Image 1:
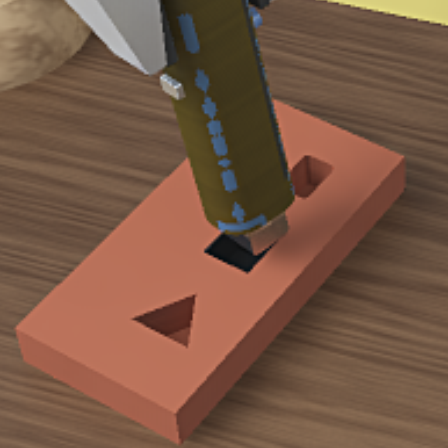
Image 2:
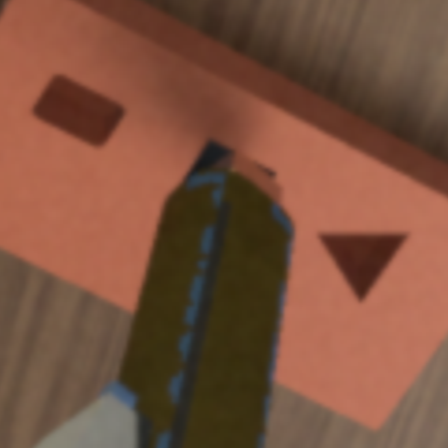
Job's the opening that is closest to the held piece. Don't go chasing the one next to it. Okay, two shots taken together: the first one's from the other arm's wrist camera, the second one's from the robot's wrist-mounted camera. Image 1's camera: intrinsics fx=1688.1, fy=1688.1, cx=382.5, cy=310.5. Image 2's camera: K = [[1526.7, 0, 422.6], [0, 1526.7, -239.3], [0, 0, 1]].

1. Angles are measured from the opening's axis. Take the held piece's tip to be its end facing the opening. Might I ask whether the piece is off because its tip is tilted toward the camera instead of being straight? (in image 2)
Yes
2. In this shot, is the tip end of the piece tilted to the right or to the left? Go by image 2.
It's tilted to the right.
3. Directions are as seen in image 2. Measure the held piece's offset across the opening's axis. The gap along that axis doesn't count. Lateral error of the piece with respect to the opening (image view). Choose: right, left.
Right
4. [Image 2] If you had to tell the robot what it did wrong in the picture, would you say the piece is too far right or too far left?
I'd say it's too far right.
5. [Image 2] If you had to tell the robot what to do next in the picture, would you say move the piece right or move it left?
I'd say move it left.
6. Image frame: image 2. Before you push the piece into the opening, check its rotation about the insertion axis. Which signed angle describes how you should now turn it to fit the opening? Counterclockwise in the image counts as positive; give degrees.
+15°
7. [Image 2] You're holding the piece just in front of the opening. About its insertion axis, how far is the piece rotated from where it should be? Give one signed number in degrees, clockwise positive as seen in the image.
+15°
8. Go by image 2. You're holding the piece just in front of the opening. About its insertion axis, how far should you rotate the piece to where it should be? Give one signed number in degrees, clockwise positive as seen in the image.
-15°
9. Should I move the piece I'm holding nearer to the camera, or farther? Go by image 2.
I should move it farther.
